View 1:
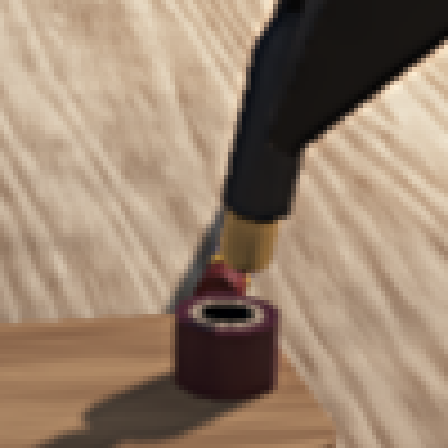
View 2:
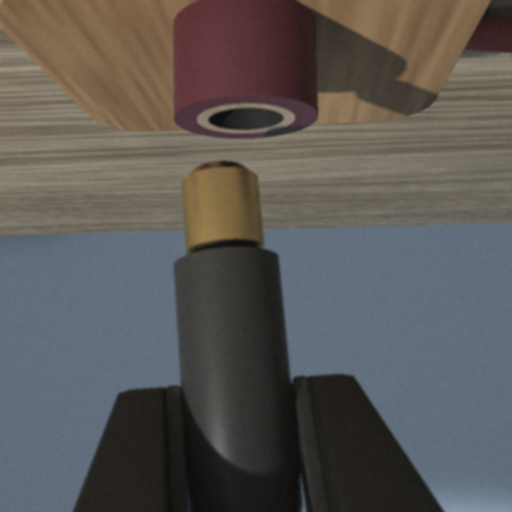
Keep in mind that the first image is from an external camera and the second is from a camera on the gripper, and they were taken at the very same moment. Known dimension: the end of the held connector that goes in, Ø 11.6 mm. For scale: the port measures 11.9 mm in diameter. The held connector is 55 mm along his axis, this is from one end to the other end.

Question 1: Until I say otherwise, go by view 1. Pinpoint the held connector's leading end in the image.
(243, 265)
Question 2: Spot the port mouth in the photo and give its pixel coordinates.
(227, 313)
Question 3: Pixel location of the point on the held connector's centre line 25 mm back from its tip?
(266, 156)
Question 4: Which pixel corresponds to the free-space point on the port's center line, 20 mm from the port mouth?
(229, 223)
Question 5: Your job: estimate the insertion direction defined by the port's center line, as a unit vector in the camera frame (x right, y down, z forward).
[0.00, 0.97, 0.24]
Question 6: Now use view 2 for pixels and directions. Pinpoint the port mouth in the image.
(246, 119)
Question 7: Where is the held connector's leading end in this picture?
(219, 171)
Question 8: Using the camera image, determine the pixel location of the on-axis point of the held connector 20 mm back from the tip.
(229, 302)
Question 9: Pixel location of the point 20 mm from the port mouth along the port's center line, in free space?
(248, 247)
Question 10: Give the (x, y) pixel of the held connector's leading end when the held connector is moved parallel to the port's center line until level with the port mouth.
(218, 112)
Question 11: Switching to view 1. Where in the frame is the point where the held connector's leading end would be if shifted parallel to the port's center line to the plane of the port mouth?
(241, 305)
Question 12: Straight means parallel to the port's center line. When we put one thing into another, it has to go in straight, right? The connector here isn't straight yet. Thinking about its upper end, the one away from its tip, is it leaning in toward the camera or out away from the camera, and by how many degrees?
In toward the camera, 2 degrees.
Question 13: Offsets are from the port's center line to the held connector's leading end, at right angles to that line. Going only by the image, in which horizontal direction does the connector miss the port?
Rightward
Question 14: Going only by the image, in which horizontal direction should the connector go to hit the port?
Leftward
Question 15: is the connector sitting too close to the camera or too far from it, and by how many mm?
too far from the camera, 4.8 mm
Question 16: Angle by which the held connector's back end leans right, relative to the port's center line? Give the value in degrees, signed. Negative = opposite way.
9
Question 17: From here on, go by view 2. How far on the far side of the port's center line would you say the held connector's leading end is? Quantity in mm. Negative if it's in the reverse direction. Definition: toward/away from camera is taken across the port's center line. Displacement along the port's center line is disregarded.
-3.8
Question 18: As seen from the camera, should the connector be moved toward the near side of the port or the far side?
far
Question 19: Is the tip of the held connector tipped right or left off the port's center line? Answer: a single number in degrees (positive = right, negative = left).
-4
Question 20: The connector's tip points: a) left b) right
a
